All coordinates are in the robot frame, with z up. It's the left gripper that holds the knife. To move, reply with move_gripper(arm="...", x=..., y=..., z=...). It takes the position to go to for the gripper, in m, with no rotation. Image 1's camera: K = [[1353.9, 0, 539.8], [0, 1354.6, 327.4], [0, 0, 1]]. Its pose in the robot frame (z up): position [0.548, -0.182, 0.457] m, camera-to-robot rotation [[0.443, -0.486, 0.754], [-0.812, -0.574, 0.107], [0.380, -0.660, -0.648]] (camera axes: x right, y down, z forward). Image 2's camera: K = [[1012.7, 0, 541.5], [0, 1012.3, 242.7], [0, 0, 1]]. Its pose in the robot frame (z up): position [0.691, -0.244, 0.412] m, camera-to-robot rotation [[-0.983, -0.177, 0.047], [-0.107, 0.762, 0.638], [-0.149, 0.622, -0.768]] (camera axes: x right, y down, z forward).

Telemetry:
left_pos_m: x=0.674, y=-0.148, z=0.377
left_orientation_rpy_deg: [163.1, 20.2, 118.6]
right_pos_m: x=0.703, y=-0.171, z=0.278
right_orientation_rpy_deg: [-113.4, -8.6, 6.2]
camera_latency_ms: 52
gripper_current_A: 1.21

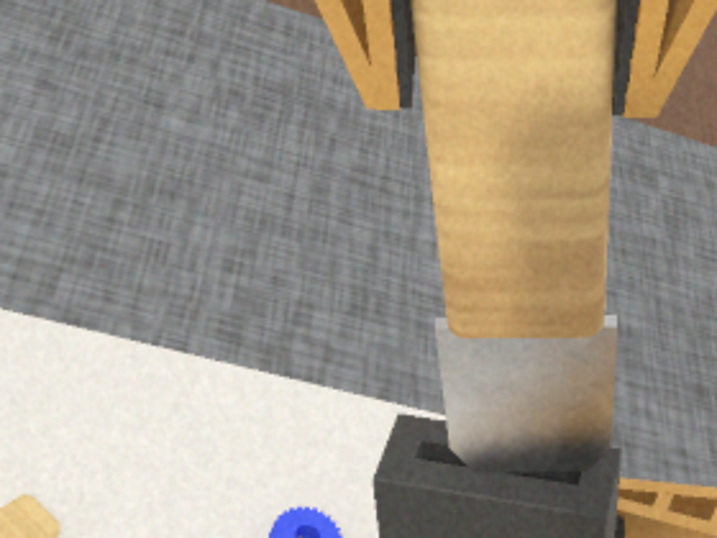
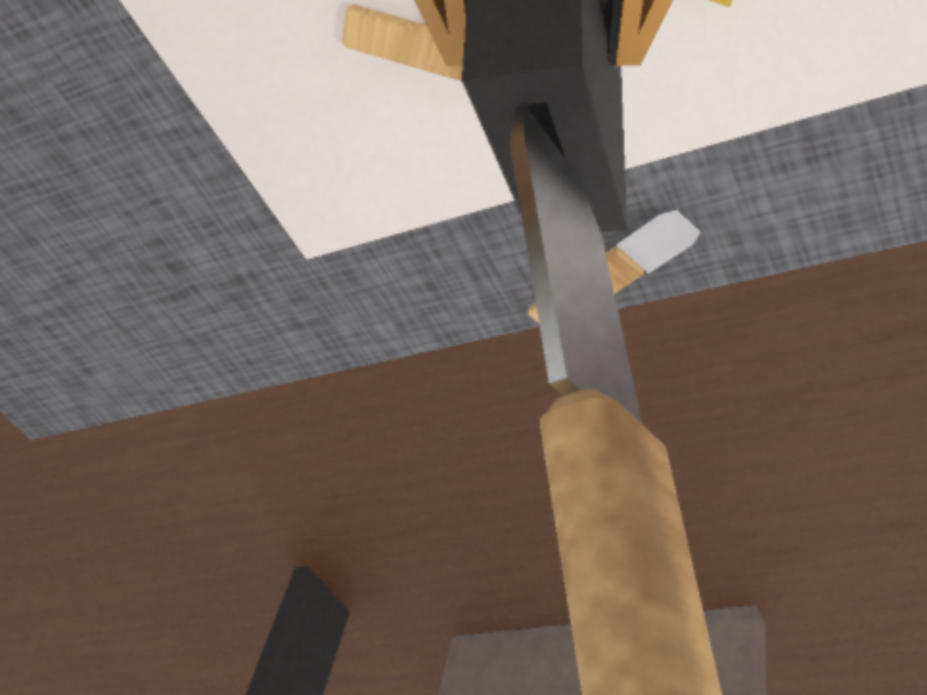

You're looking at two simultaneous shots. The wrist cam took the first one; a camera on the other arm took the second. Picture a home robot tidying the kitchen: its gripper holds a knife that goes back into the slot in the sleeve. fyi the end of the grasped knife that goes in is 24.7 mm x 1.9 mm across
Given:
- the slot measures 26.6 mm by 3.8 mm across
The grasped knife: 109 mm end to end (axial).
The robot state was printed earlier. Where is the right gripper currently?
x=0.703, y=-0.171, z=0.278

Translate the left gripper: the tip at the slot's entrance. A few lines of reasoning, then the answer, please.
Now at x=0.674, y=-0.148, z=0.377
Move by x=-0.001, y=0.005, z=-0.002
x: 0.674 - 0.001 = 0.673
y: -0.148 + 0.005 = -0.143
z: 0.377 - 0.002 = 0.375
Answer: move_gripper(arm="left", x=0.673, y=-0.143, z=0.375)
